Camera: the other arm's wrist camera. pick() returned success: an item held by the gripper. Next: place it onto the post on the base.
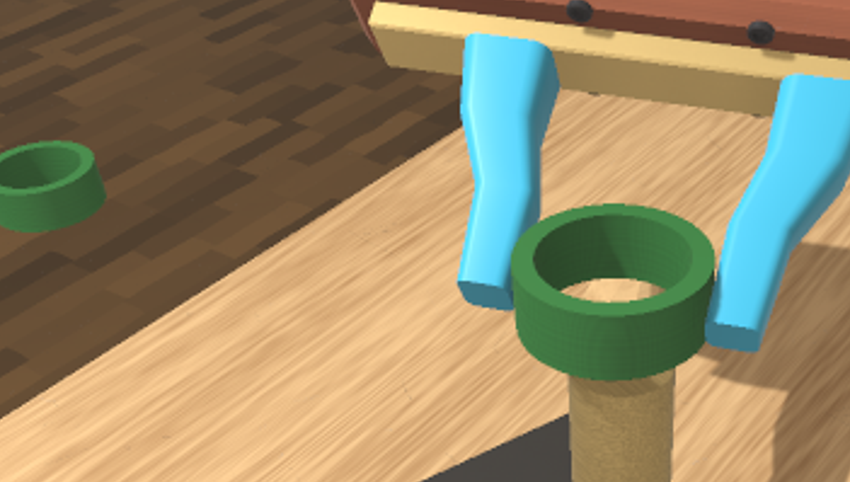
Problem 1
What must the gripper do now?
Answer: It's lined up and straight, so guide it straight on.
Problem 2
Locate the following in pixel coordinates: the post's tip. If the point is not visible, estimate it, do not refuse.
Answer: (621, 362)
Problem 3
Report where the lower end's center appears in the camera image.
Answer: (613, 321)
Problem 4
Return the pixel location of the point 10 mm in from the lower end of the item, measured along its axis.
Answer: (613, 275)
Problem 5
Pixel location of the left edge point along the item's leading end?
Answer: (516, 321)
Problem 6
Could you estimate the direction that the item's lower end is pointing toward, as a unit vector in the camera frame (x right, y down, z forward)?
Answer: [0.01, 0.73, 0.68]
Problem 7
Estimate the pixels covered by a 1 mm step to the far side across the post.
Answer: 3.2
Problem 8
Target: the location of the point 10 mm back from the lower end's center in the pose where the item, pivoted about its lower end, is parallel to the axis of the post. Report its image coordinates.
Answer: (613, 275)
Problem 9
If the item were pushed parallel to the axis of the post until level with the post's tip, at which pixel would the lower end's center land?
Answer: (613, 366)
